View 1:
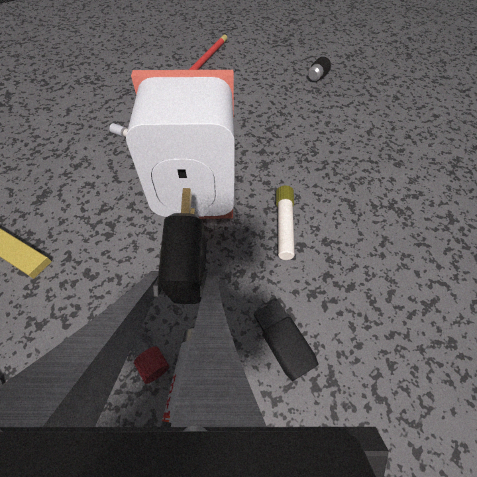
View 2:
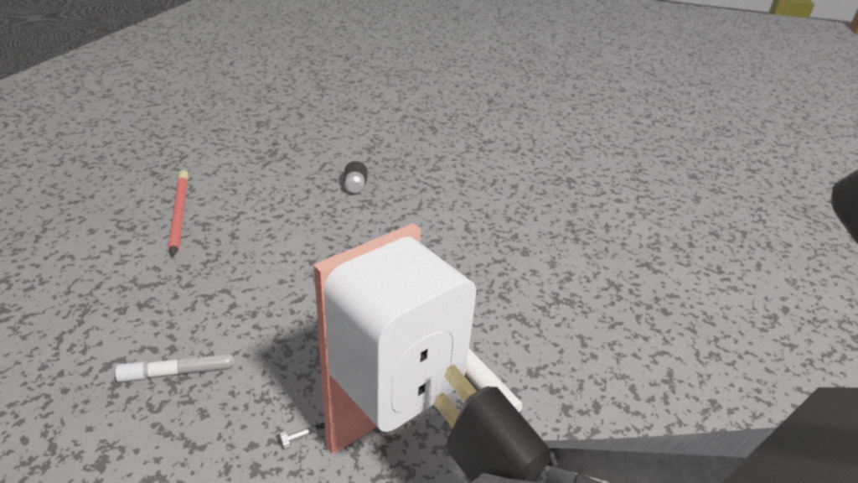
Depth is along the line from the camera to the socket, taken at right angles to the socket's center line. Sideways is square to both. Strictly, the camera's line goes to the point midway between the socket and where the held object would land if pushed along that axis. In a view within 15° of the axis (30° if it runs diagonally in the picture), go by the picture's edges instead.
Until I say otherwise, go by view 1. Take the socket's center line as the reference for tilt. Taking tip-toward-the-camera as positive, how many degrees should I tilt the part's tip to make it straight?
-11.8 degrees
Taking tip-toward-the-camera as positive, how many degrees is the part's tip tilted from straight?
11.8 degrees
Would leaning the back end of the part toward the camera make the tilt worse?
No
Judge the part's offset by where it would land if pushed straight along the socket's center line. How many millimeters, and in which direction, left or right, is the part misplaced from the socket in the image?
3.2 mm, right
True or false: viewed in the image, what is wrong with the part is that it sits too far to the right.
True
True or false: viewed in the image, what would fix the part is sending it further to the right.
False
